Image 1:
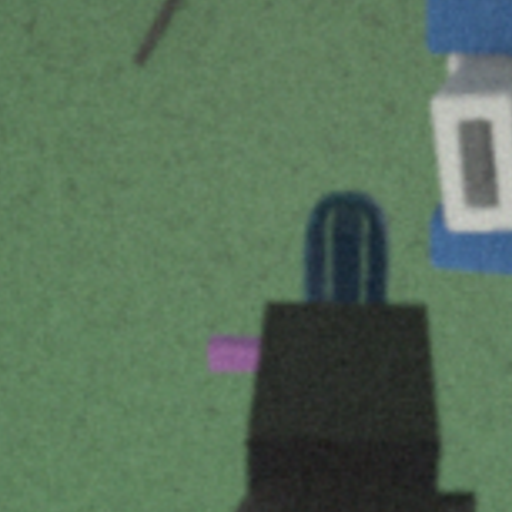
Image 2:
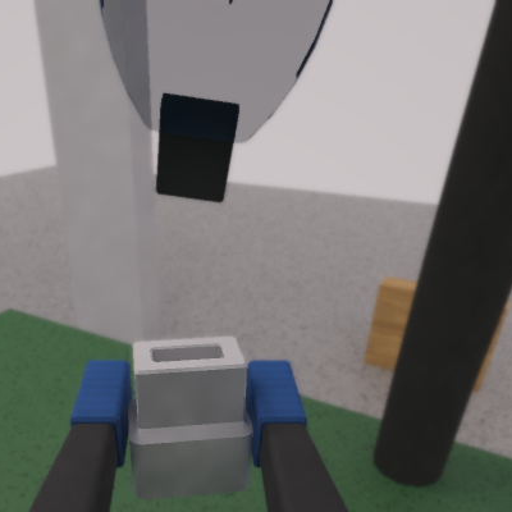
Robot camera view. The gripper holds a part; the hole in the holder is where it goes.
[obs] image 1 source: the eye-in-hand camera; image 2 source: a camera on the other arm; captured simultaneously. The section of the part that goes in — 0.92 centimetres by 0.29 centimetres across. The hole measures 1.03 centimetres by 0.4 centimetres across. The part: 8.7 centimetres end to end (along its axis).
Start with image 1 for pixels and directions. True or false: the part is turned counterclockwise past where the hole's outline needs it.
False
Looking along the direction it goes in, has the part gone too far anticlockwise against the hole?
No
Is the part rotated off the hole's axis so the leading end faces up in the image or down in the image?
down
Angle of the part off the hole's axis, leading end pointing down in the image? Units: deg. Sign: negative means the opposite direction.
8
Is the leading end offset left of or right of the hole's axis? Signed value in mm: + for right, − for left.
-7.9
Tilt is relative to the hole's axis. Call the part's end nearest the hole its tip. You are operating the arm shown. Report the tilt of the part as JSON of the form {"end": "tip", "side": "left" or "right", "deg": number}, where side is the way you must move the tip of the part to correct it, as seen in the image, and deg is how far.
{"end": "tip", "side": "right", "deg": 20}
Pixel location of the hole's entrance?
[478, 165]
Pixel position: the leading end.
[346, 237]
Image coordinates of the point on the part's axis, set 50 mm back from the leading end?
[341, 483]
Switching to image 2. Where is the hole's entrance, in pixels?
[187, 352]
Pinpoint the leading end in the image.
[190, 192]
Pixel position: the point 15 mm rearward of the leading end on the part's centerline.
[204, 72]
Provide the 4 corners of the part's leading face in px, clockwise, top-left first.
[159, 182], [222, 191], [221, 203], [157, 194]
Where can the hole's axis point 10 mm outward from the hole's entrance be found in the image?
[187, 286]
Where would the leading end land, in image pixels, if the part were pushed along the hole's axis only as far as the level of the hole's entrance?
[190, 328]
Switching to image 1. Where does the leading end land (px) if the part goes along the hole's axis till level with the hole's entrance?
[411, 155]
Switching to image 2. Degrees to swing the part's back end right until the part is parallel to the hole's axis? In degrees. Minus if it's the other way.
-6
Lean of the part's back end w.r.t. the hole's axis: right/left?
right
